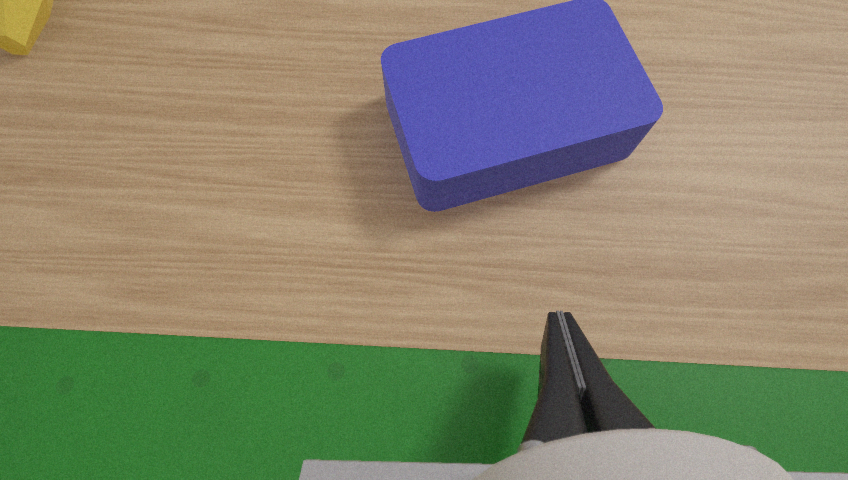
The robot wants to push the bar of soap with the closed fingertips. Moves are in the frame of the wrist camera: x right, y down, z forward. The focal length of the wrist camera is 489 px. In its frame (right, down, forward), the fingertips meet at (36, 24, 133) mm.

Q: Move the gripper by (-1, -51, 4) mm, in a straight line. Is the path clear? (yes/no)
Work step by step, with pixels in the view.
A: Path of the gripper's tip: (555, 329) to (546, 145)
Height above the table: 16 mm to 30 mm
Nothing is in the way.
Answer: yes
